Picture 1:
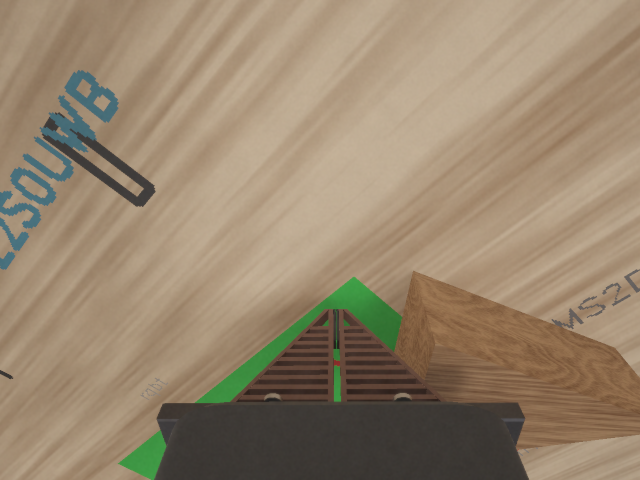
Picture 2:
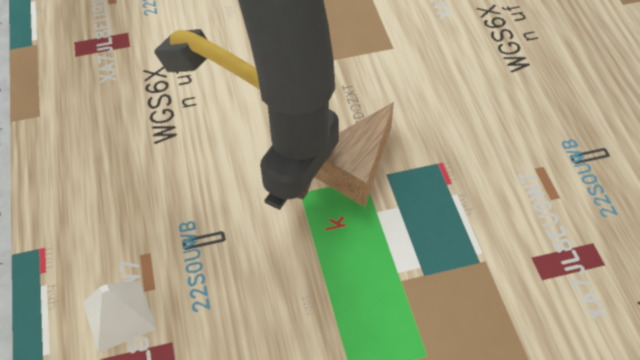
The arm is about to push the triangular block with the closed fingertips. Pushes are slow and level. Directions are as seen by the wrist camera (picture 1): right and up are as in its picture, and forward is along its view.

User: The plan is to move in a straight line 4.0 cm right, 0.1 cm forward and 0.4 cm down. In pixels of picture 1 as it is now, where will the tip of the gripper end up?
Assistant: [436, 322]

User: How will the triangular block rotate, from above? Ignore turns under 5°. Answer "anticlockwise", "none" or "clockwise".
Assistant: clockwise

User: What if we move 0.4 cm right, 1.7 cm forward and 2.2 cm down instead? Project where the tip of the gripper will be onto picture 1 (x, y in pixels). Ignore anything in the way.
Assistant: [342, 356]

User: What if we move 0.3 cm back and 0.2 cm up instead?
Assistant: [336, 310]

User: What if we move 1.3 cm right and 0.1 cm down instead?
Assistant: [370, 317]

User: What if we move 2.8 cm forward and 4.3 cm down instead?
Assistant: [333, 396]
